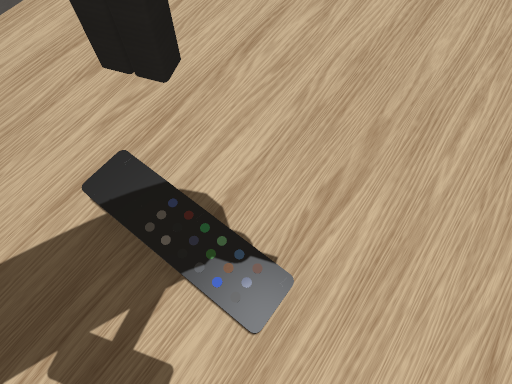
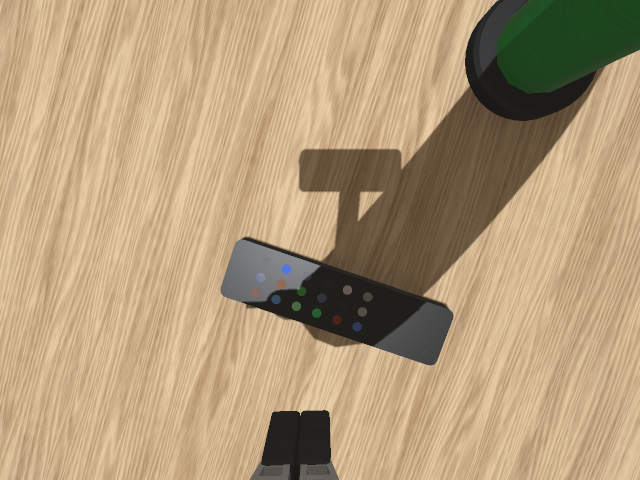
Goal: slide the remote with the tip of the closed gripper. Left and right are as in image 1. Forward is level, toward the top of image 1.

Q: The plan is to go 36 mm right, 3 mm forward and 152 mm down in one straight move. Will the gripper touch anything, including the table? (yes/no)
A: no
